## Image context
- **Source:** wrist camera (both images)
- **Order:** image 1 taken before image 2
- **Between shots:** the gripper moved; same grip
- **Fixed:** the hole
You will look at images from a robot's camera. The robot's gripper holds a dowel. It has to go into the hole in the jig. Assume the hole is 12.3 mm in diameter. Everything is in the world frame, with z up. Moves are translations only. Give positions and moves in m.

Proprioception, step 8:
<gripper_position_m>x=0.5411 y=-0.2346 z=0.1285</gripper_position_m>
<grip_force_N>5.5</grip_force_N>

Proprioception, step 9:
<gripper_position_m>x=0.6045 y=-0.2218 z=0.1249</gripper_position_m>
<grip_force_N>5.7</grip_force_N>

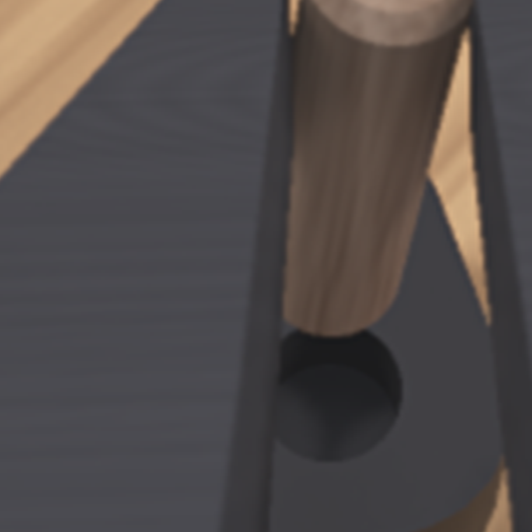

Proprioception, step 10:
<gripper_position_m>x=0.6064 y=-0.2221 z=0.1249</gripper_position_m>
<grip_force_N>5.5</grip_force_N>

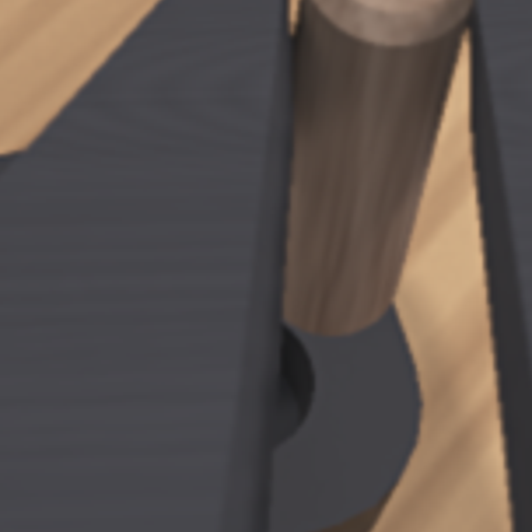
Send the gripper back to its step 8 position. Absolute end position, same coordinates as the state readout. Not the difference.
x=0.5411 y=-0.2346 z=0.1285
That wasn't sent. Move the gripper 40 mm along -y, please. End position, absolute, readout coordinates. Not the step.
x=0.6064 y=-0.2621 z=0.1249
